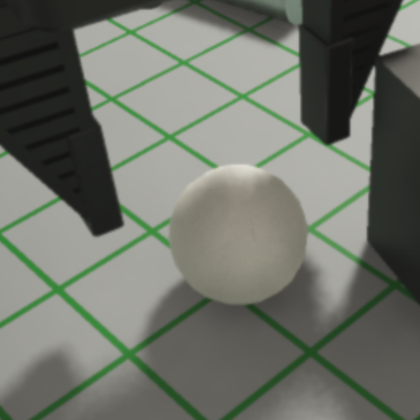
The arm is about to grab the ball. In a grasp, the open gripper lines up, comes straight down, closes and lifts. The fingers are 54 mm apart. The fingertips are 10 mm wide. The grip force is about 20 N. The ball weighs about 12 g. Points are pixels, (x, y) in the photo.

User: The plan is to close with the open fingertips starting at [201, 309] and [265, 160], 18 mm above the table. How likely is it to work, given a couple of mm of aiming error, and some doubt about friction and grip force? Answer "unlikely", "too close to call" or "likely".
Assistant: likely
